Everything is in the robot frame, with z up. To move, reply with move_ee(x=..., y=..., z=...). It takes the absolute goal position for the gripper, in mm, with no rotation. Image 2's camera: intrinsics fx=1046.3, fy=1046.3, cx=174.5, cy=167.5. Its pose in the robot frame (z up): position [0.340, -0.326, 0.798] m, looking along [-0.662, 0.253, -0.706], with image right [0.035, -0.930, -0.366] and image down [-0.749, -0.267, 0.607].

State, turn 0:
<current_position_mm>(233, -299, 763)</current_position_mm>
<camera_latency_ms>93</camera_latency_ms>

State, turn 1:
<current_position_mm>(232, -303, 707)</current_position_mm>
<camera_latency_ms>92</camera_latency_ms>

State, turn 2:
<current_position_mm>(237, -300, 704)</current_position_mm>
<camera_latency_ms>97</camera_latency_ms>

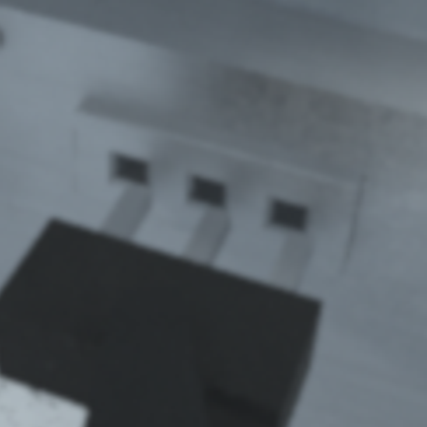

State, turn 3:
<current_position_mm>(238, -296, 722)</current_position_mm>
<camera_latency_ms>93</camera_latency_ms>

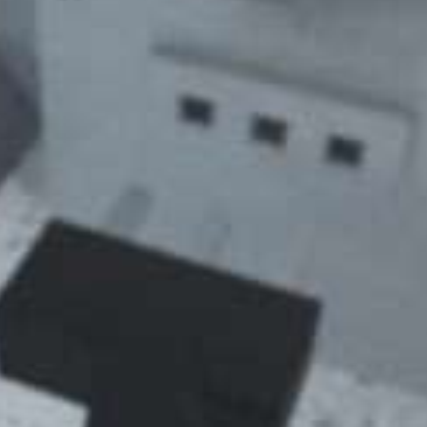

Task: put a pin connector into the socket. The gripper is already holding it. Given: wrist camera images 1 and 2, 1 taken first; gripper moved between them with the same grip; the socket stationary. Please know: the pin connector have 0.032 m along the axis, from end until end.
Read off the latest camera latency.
93 ms
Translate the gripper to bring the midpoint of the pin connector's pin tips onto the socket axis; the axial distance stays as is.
move_ee(x=238, y=-297, z=722)
